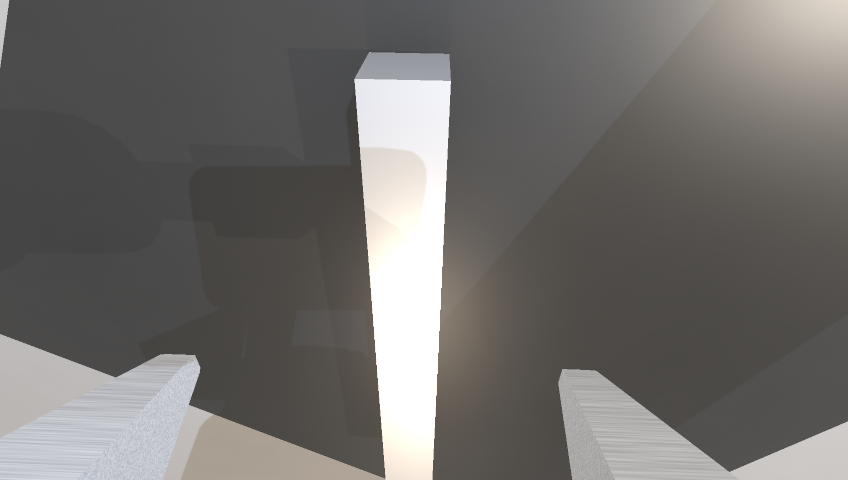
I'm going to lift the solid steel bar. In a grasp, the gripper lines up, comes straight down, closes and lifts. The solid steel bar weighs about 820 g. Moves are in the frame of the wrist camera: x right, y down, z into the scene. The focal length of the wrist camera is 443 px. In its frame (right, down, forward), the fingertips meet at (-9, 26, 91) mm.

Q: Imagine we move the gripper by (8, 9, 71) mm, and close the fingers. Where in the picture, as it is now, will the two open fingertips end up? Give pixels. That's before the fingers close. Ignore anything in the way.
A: (316, 333) and (521, 341)

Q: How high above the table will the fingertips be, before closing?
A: 17 mm

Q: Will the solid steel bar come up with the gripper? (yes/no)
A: yes

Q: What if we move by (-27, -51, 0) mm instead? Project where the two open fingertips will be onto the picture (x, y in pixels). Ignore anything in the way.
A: (65, 115) and (426, 126)

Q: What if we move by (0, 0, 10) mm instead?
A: (220, 349) and (546, 361)

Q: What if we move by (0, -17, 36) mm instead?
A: (261, 267) and (521, 276)

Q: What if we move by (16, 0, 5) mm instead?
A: (284, 354) and (628, 367)

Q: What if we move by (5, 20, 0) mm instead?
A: (223, 458) and (586, 473)
